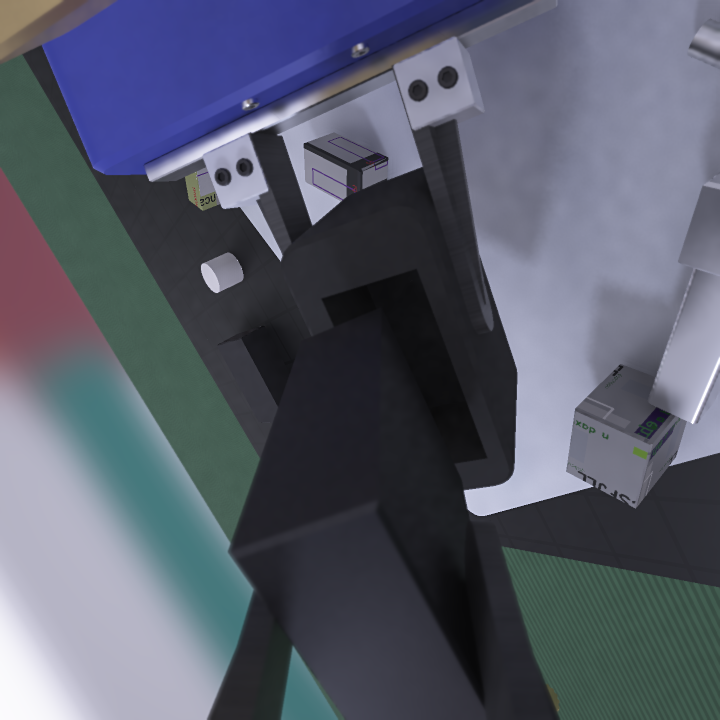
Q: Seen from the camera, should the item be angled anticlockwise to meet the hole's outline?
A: No
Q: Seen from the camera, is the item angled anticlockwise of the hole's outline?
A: Yes
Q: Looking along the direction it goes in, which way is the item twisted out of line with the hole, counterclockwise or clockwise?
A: It's twisted 3° counterclockwise out of line.
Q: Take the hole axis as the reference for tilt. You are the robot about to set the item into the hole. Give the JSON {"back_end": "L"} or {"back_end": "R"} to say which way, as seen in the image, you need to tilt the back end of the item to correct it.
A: {"back_end": "L"}
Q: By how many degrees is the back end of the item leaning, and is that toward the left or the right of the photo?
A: 10°, toward the right.
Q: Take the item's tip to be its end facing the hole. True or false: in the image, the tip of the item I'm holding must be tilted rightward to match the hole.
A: True
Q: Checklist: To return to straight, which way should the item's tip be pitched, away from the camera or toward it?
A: The tip should be pitched 8° toward the camera.
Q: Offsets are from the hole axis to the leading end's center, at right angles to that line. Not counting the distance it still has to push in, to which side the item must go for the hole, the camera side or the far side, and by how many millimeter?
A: To the camera side, 2.5 mm.
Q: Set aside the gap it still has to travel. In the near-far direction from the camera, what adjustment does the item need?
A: Move it nearer the camera.
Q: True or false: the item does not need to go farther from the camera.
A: True
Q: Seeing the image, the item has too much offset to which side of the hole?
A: The left
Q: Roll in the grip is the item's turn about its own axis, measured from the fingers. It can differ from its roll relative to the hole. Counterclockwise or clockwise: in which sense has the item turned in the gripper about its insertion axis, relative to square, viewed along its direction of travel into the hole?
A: Counterclockwise
